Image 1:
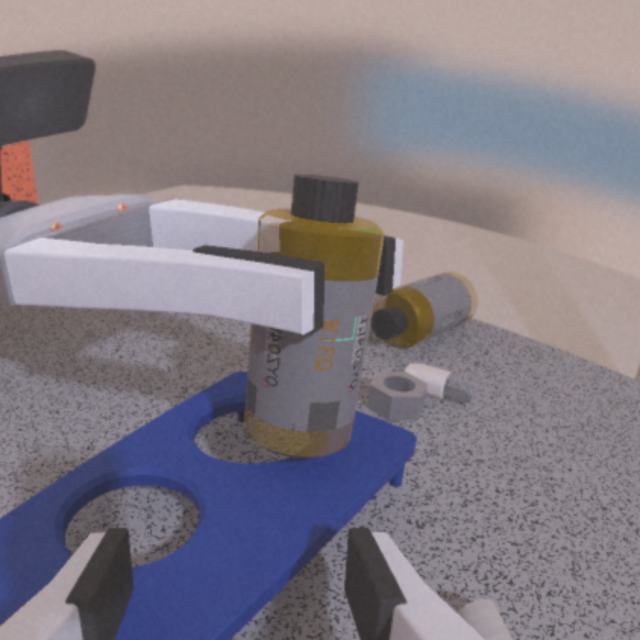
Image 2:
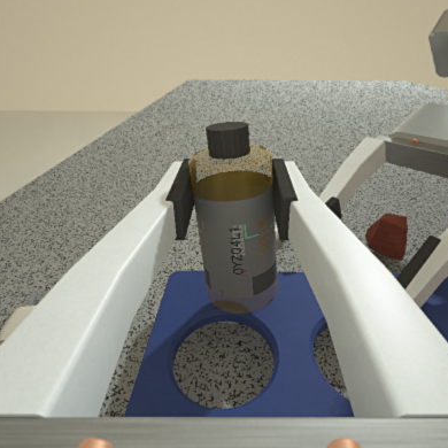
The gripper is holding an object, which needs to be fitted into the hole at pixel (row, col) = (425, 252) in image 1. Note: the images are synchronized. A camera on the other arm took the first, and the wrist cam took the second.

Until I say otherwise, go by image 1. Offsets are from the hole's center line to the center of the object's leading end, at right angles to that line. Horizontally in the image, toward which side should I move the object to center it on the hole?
The left.
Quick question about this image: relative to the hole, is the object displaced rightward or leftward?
It's displaced rightward.
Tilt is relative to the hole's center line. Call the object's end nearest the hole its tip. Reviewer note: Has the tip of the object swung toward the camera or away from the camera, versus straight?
The tip has swung 3° toward the camera.
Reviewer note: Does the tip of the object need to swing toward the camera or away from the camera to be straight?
The tip needs to swing 3° away from the camera.
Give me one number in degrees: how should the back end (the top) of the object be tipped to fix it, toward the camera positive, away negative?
+3°
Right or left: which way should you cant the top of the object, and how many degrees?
Left, 5 degrees
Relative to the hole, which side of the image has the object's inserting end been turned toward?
Left
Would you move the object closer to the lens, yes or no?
No
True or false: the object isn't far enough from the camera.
True
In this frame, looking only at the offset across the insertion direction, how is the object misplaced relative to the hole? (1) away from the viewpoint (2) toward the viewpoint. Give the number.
2
